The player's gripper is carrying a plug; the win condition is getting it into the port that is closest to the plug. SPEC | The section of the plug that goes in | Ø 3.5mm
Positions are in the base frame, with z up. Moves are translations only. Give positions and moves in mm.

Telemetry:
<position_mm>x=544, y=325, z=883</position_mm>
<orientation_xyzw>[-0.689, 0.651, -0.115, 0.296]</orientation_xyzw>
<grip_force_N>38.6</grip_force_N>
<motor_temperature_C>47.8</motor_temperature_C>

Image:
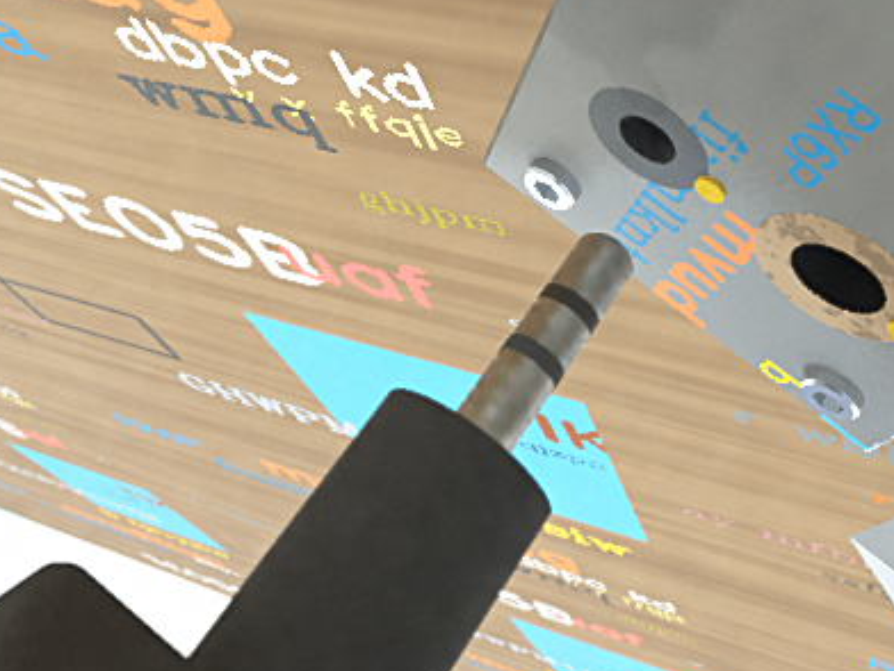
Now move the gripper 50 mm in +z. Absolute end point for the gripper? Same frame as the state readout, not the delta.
x=544, y=325, z=933
